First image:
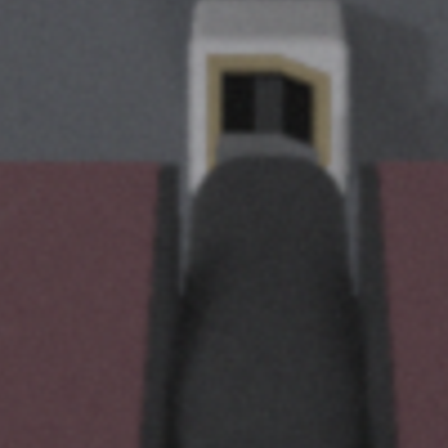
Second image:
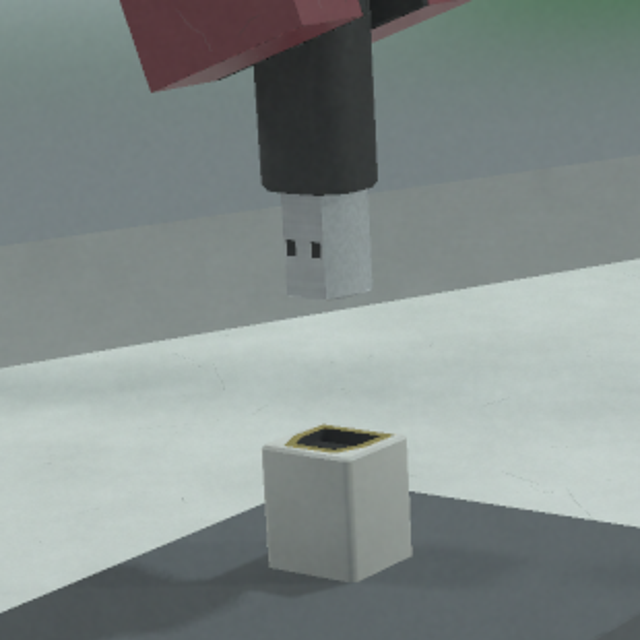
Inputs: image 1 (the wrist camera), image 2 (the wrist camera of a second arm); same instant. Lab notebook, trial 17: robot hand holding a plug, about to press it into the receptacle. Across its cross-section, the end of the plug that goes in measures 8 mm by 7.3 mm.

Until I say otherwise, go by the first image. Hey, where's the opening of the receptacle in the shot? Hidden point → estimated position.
(268, 120)

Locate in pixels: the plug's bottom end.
(268, 187)

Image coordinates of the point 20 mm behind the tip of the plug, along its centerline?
(268, 286)

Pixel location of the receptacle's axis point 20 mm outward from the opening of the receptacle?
(268, 199)

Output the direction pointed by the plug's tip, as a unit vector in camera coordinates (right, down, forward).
[0.00, -0.19, 0.98]

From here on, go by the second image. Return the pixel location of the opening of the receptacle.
(334, 439)

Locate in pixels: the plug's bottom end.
(325, 293)

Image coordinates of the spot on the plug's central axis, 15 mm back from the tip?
(318, 160)

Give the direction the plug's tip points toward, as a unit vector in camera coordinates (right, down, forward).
[0.04, 0.92, 0.38]

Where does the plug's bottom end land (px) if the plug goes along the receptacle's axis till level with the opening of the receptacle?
(333, 439)

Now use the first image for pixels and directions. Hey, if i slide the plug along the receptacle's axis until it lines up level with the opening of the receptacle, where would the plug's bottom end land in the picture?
(268, 120)

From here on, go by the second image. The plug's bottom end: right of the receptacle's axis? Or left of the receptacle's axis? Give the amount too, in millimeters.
0.0 mm

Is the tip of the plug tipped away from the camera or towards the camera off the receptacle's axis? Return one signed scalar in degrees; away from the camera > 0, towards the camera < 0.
0

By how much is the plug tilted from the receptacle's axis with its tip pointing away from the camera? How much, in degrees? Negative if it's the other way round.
0

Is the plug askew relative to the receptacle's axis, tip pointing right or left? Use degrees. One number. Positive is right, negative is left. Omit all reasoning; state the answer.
0

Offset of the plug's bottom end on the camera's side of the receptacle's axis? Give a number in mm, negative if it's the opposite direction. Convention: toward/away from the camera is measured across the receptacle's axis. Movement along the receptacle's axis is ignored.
0.0

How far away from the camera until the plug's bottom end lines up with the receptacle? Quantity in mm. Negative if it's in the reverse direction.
0.0

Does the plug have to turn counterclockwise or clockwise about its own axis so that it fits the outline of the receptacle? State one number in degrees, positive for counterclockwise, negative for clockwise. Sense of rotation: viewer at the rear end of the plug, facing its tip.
0

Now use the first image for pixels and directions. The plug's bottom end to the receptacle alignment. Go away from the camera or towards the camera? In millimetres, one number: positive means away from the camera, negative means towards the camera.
0.0
